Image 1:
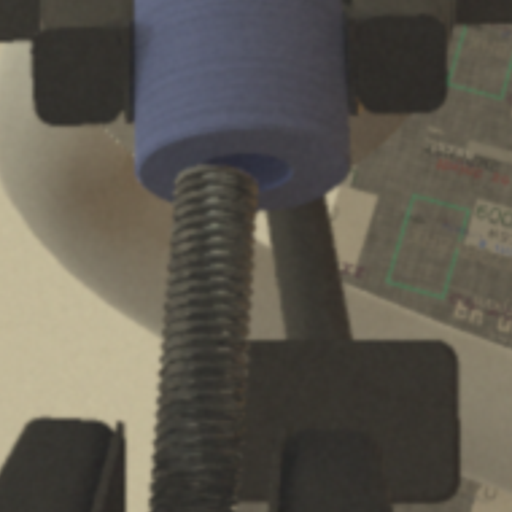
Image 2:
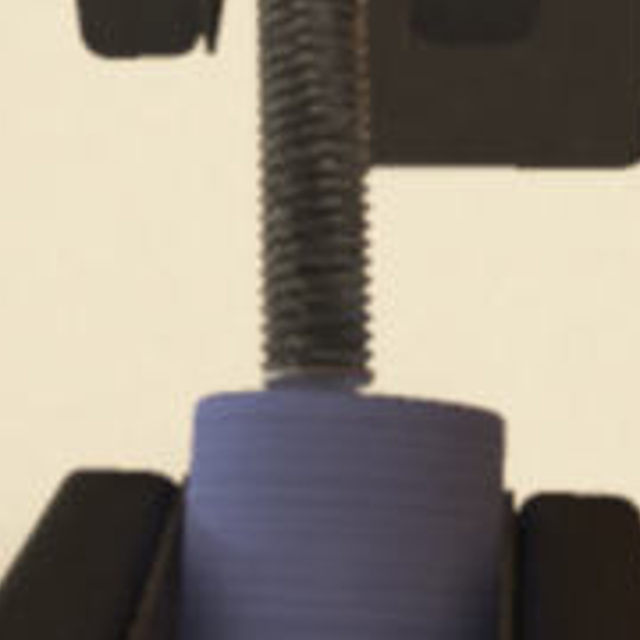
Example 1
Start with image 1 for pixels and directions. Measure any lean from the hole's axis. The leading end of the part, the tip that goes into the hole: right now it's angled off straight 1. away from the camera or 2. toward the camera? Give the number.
1

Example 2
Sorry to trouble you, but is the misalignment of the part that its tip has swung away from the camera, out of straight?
Yes

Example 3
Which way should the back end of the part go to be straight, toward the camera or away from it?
Away from the camera, by 3°.

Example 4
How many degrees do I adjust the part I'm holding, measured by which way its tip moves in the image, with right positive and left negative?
-5°

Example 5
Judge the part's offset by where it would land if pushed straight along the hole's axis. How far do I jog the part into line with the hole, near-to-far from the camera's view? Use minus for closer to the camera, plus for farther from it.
+2.0 mm

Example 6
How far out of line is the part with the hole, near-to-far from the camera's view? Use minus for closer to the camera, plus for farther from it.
-2.0 mm

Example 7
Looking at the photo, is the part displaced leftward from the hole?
Yes

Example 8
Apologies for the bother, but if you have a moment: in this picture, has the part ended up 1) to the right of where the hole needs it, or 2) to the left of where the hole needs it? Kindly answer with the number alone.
2

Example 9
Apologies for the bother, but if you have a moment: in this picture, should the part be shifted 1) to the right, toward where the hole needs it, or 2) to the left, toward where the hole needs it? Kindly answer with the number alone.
1
